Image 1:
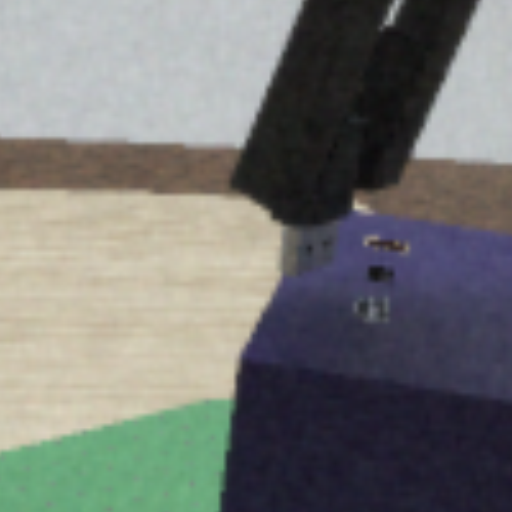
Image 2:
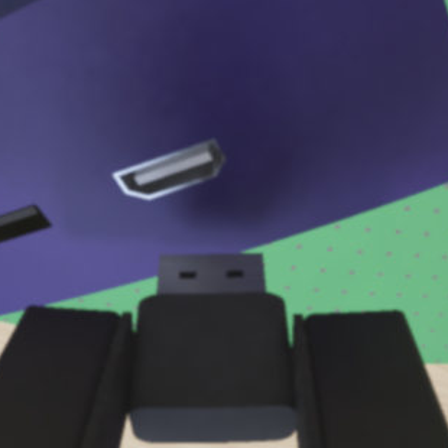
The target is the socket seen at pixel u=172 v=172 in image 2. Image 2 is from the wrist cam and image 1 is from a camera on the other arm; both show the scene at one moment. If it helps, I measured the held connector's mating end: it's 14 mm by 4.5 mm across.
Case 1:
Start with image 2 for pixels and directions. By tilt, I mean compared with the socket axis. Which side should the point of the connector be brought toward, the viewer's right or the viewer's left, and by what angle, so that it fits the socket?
The viewer's right, 2°

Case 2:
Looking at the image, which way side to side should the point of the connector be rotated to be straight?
Right

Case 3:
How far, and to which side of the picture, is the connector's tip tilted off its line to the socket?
2° to the left

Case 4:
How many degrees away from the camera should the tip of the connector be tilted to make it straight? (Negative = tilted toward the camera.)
-3°

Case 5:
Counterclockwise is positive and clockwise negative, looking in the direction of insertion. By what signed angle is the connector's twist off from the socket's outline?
-24°

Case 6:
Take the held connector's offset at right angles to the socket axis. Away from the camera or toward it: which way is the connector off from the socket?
away

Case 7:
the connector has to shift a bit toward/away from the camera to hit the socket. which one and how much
toward, 11.1 mm

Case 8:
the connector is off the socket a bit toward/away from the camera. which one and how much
away, 11.1 mm

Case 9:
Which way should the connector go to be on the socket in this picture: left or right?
left
